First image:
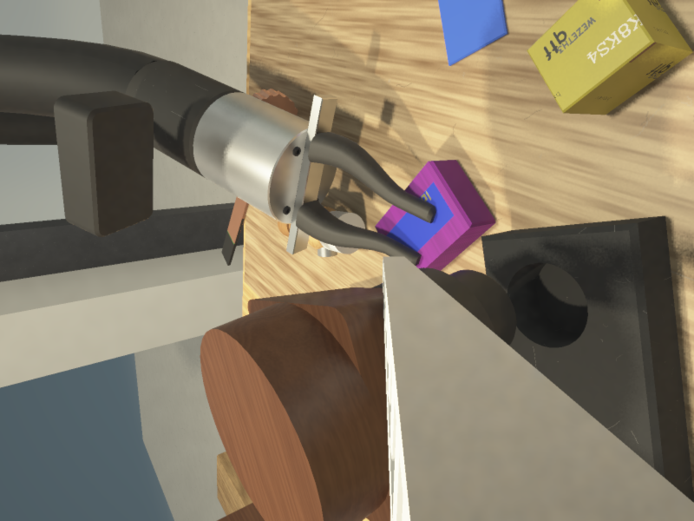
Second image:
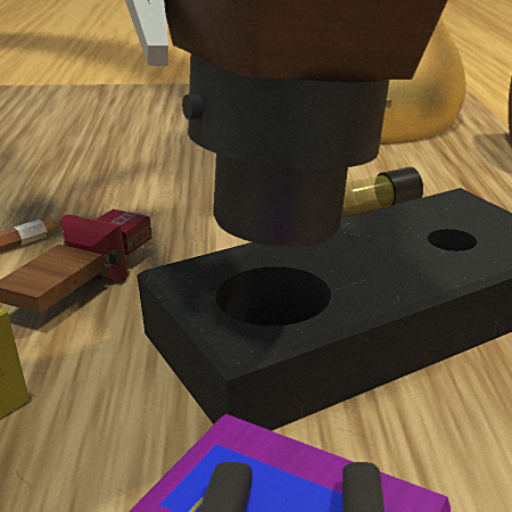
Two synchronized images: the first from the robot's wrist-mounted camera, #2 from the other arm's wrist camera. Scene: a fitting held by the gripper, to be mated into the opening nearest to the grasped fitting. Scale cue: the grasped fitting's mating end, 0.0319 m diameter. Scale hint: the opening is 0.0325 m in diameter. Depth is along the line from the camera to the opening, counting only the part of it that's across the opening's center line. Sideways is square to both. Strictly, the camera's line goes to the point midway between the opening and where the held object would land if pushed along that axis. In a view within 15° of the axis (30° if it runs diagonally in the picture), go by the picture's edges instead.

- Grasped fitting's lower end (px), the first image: (477, 310)
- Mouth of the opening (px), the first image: (544, 305)
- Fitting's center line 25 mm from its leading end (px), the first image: (431, 337)
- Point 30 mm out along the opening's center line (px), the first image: (494, 324)
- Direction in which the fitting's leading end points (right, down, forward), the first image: [0.77, -0.28, 0.57]
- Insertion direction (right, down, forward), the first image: [0.80, -0.16, 0.57]
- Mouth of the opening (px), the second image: (273, 294)
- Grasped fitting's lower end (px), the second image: (277, 222)
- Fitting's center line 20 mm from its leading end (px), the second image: (284, 144)
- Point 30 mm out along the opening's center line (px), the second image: (271, 195)
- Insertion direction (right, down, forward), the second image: [-0.02, 0.86, 0.51]
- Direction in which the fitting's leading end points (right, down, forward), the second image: [-0.12, 0.89, 0.43]
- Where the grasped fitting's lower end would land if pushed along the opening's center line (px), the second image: (278, 312)
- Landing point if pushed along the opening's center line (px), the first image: (521, 295)
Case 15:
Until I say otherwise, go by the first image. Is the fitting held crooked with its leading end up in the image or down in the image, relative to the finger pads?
Up
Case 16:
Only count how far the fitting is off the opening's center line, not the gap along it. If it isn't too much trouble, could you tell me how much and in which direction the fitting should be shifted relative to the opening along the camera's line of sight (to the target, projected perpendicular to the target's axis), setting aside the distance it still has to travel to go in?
7 mm toward the camera
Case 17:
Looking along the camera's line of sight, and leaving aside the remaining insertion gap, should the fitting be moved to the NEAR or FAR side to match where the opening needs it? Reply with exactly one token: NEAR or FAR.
NEAR
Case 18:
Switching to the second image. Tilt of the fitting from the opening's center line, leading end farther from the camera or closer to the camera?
Closer
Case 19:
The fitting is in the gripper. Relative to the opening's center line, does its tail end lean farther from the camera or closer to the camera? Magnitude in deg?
4.4 degrees farther
